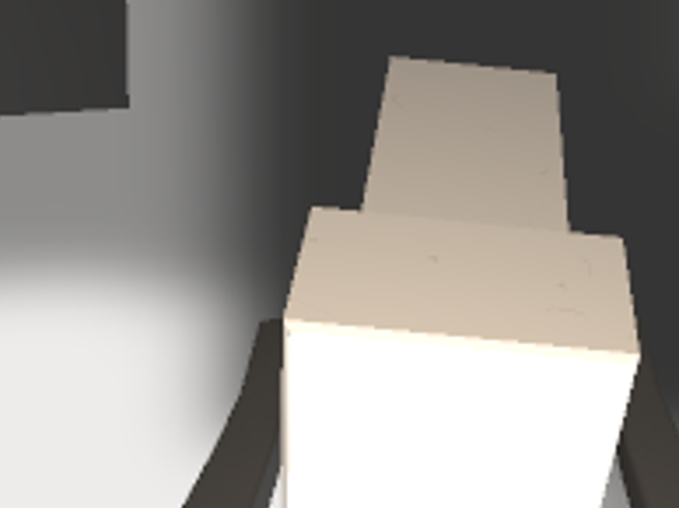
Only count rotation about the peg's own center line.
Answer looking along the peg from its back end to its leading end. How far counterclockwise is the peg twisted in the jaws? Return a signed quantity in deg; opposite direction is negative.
-6

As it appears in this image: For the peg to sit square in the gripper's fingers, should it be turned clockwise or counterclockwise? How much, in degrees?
counterclockwise, 6°

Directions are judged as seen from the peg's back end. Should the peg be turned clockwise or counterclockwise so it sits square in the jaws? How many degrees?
counterclockwise, 6°

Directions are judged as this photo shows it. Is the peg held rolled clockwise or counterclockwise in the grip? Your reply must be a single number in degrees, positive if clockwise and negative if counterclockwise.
+6
